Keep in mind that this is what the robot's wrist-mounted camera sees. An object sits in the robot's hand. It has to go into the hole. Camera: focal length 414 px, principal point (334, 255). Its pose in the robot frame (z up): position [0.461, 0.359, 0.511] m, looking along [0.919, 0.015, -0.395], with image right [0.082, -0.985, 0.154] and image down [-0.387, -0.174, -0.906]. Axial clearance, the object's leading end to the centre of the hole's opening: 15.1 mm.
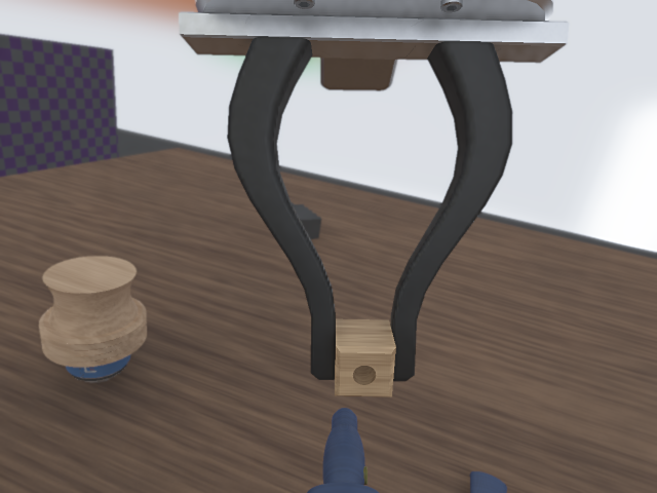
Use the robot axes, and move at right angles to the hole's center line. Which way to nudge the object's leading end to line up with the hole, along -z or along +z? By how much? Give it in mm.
+z, 1.0 mm
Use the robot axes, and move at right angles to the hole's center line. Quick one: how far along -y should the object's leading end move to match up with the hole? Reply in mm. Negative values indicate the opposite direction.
+5.5
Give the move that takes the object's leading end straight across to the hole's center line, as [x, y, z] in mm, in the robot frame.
[0.5, -5.5, 1.0]
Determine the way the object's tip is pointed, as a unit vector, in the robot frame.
[1.00, 0.04, -0.06]
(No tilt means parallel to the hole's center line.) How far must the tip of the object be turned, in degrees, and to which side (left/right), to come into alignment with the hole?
2 degrees, left
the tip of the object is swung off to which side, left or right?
right
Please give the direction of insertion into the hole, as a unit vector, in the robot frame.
[0.99, 0.07, -0.07]
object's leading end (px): (344, 415)
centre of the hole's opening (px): (364, 375)
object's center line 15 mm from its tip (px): (343, 468)
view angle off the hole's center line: 36°
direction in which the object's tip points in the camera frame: [0.03, -0.34, 0.94]
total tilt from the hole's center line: 2°
